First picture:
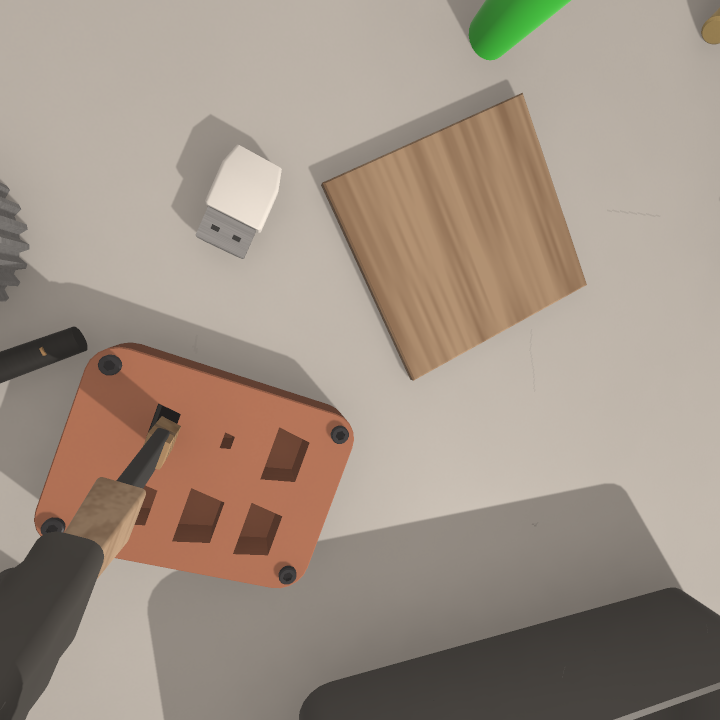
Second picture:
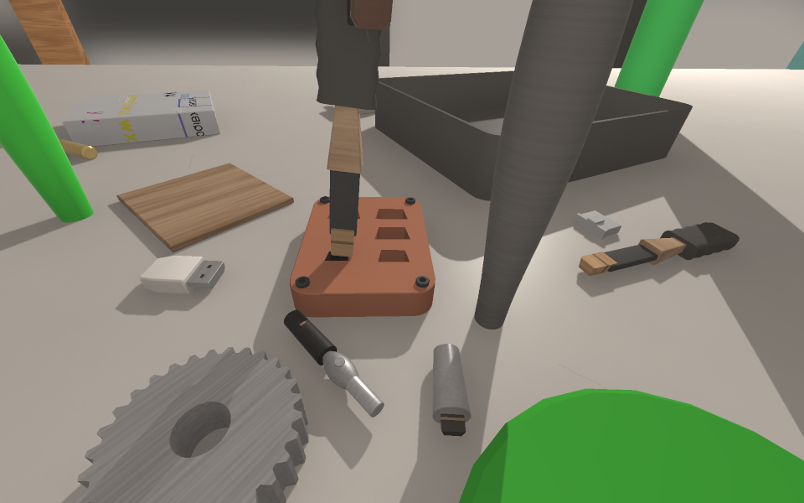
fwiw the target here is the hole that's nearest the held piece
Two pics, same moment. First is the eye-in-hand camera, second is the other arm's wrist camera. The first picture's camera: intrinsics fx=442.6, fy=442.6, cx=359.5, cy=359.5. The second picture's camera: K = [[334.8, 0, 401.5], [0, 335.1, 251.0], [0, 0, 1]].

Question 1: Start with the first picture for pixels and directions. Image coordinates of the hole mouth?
[164, 424]
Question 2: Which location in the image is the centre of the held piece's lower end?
[167, 433]
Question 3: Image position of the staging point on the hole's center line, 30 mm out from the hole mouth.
[138, 463]
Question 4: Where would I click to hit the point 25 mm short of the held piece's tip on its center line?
[137, 475]
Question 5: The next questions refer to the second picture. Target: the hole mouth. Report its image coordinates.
[337, 255]
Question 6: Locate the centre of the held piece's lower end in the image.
[342, 252]
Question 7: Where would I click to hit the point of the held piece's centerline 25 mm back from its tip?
[344, 201]
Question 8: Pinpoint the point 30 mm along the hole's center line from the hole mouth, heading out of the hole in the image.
[331, 191]
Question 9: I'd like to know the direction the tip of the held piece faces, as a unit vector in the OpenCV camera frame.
[-0.14, 0.76, 0.63]
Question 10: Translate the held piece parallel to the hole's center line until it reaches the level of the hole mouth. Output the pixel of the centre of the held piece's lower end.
[342, 253]
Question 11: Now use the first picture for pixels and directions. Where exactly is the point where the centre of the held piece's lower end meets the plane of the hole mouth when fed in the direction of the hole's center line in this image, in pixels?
[167, 432]
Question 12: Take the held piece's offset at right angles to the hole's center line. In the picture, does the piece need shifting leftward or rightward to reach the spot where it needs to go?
It needs shifting leftward.
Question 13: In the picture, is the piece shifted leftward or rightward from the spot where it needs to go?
It's shifted rightward.
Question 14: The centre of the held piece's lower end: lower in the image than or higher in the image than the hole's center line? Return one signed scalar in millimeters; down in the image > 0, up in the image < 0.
2.5
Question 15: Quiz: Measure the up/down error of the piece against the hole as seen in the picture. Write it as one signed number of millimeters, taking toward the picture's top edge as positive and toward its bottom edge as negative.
-2.5 mm
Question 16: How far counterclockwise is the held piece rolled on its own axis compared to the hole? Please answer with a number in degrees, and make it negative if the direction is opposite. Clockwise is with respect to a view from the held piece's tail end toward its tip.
-2
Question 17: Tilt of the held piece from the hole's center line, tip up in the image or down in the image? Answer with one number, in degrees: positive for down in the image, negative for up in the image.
-4
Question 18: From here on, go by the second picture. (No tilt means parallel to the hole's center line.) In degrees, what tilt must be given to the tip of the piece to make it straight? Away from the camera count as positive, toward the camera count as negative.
-4°
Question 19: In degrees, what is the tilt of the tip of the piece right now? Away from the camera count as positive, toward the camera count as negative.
+4°
